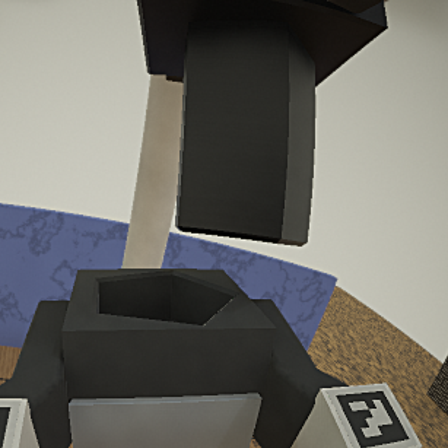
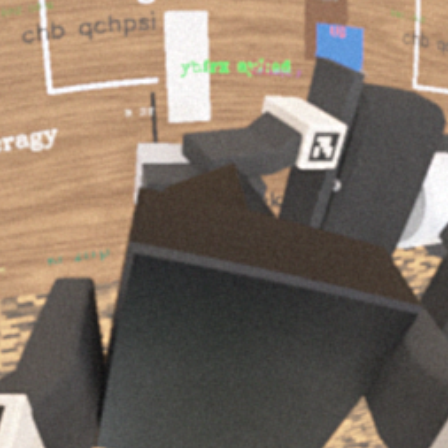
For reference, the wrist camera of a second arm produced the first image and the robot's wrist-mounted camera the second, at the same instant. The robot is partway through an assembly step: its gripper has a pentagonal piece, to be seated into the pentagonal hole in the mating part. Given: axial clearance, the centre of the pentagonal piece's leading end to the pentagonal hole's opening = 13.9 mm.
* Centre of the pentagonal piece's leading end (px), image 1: x=236, y=237
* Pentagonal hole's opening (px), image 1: x=160, y=292
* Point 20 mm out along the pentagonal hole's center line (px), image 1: x=163, y=209
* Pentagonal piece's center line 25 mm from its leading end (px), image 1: x=244, y=135
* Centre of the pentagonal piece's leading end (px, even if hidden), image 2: x=215, y=214
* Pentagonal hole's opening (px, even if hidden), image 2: x=200, y=237
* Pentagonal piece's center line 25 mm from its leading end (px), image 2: x=222, y=257
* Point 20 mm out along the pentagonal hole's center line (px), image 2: x=212, y=272
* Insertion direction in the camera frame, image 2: [-0.19, -0.70, 0.69]
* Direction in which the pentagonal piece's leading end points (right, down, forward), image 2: [-0.05, -0.65, 0.76]
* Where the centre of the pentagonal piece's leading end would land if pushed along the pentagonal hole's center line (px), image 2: x=206, y=193
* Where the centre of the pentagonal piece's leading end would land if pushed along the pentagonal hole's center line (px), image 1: x=231, y=292

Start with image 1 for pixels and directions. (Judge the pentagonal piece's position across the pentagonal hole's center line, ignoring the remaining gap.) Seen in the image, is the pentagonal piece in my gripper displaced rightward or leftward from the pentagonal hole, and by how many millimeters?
Rightward, 17.3 mm

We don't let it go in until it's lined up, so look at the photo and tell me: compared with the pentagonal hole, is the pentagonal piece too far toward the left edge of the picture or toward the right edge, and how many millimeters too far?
Toward the right edge, 17.3 mm

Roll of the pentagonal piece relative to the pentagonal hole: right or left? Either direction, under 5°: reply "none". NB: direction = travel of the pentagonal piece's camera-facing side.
Left

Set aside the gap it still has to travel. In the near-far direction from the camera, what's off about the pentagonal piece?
It's too far from the camera.

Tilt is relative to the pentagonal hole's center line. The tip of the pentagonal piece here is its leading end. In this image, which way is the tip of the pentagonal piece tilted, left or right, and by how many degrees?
Left, 2 degrees

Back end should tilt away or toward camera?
toward

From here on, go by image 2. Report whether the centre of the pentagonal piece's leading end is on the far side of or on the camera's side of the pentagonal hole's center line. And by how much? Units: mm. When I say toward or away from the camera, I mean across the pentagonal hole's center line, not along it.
16.4 mm to the camera's side

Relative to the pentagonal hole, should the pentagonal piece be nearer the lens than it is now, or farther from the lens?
Farther
